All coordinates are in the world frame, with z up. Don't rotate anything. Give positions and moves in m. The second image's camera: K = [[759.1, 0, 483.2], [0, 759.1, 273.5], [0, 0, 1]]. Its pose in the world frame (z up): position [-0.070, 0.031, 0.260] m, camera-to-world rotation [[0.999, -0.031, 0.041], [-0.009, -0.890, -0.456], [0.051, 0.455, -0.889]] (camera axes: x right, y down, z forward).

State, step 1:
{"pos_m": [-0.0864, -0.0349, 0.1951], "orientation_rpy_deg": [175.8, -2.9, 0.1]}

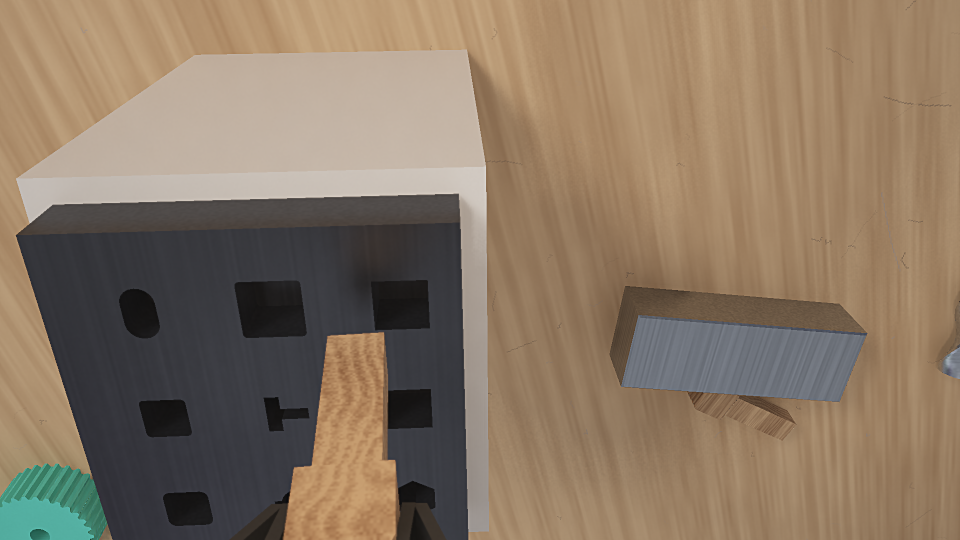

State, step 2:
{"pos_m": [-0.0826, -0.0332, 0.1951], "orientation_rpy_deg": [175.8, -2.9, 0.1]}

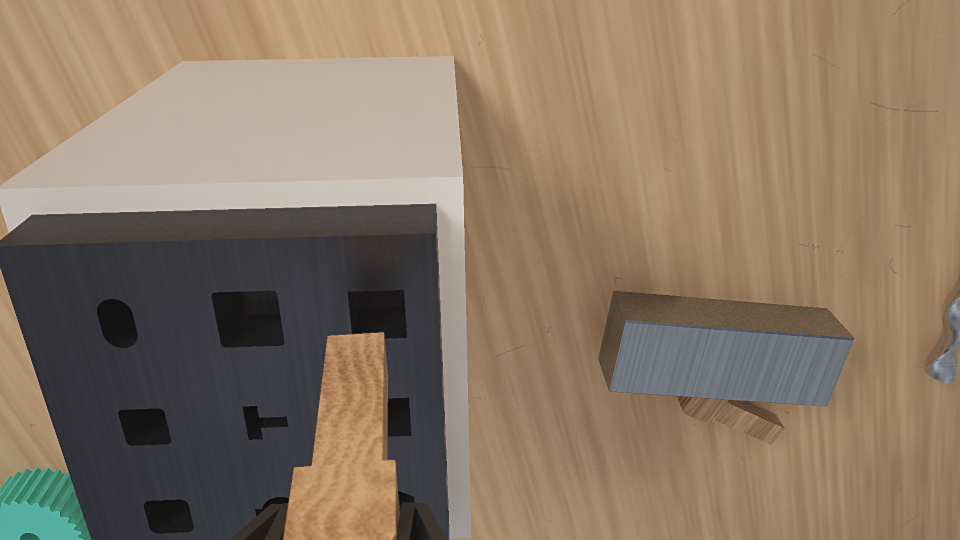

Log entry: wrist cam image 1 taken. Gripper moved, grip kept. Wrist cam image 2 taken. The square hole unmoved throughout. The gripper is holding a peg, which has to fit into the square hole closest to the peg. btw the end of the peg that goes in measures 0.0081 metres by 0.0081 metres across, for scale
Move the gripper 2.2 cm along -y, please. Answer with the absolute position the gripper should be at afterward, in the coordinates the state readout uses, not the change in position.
[-0.0826, -0.0552, 0.1951]
